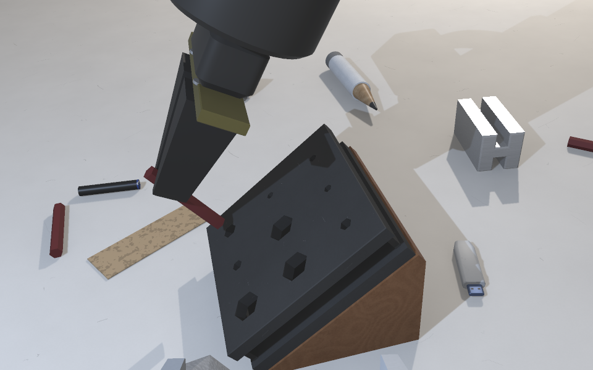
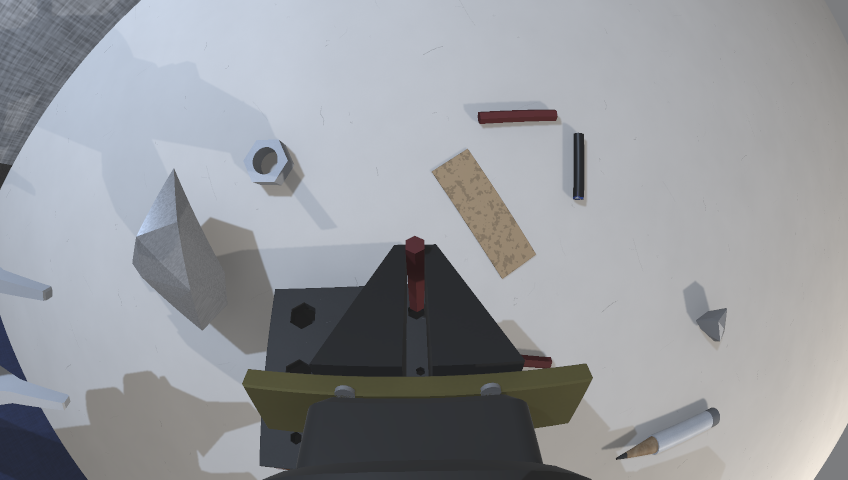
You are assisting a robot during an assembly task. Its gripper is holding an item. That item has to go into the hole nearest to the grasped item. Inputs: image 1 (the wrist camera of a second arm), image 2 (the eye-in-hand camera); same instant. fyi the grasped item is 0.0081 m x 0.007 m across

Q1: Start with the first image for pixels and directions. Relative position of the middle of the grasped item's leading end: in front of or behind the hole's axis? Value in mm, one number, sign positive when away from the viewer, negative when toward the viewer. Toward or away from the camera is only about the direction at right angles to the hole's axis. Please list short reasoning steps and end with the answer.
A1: The first image: tip at (219, 223), hole at (229, 230)
The second image: tip at (416, 304), hole at (416, 311)
Let g be the gap along the axis, d the offset away from the first image's camera, and s the offset downward in the first image
s ≈ -0.2 mm
In the first image it looks 7.0 mm out along the axis: 0.86 g + 0.51 d = 7.0
In the second image it looks 0.5 mm across the axis (right is positive): 0.89 d - 0.46 s = 0.5
Solving: g = 7.9 mm, d = 0.5 mm
Final answer: 0.5
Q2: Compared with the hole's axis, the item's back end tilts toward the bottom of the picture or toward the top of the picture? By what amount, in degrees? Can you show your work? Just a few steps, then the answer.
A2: Tip at (219, 223)
50 mm back along its center line: (151, 174)
If it were straight, that would be at (150, 174)
The difference has a component of 1.0 px toward the top of the picture
At about 1.95 px/mm, that's 1.0 / 1.95 = 0.5 mm
Its back end leans asin(0.5 / 50) = 1° that way, so its tip points toward the bottom of the picture
Final answer: up, 1°
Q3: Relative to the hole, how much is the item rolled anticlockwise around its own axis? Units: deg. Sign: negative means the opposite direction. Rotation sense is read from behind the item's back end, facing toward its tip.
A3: -3
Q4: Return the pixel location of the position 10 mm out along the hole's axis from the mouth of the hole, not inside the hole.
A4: (217, 221)
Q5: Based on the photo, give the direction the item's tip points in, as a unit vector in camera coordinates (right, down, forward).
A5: [0.62, 0.54, 0.56]
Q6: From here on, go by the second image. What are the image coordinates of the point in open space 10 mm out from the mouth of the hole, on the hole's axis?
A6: (415, 302)
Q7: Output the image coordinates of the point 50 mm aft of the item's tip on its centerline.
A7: (414, 247)
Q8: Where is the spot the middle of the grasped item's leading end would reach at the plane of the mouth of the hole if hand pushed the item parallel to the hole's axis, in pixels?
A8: (417, 311)
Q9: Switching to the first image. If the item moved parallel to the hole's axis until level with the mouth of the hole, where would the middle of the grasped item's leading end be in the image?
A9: (229, 230)
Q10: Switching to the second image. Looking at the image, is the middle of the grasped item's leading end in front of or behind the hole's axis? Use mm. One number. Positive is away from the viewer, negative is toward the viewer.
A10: 0.0
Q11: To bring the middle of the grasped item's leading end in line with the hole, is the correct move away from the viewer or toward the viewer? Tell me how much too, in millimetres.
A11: 0.0 mm
